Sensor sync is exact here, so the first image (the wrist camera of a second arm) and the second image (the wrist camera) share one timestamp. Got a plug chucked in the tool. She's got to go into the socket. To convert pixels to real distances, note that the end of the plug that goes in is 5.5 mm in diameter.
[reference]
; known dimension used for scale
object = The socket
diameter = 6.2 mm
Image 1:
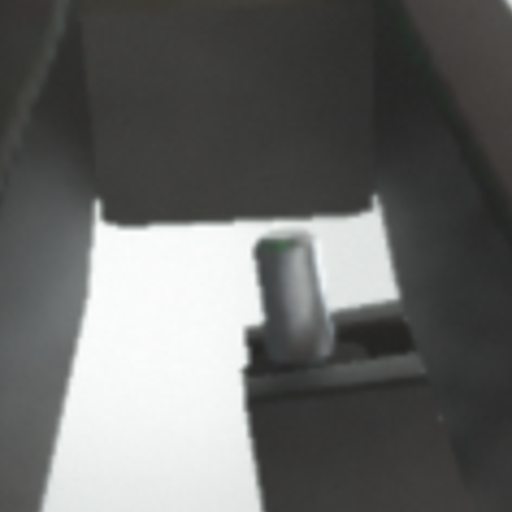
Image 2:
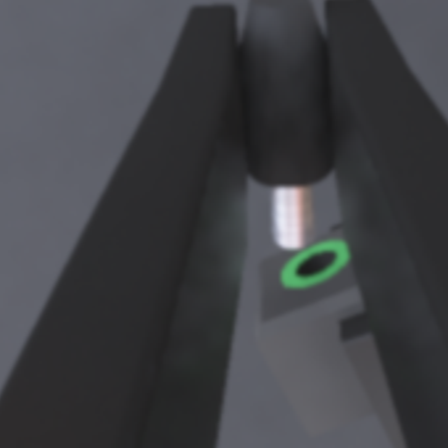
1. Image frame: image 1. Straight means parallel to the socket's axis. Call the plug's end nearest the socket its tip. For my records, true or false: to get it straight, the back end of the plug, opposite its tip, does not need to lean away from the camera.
False

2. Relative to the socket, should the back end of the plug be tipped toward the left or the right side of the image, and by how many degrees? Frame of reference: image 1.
Toward the left side, 6 degrees

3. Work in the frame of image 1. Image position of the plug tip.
(282, 233)

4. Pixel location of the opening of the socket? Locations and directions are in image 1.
(220, 167)

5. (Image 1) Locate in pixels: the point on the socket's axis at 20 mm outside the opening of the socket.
(232, 367)

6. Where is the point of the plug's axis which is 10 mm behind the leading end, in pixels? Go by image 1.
(301, 350)

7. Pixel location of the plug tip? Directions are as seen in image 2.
(295, 241)

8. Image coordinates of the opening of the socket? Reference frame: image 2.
(316, 263)

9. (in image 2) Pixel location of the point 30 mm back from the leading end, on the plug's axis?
(281, 22)

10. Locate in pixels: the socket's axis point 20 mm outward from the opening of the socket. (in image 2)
(252, 138)

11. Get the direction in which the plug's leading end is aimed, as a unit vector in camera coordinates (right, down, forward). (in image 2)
[0.05, 0.91, 0.41]

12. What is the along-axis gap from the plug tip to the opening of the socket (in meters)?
0.007 m

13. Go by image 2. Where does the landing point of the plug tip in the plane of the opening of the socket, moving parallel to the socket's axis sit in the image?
(316, 281)

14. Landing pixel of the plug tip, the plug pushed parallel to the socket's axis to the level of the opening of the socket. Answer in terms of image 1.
(280, 163)

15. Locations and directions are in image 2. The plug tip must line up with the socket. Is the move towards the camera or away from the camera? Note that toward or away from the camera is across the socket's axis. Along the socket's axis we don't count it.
away

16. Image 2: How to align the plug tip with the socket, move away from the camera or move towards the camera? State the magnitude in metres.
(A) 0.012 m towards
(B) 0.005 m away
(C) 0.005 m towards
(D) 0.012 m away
B
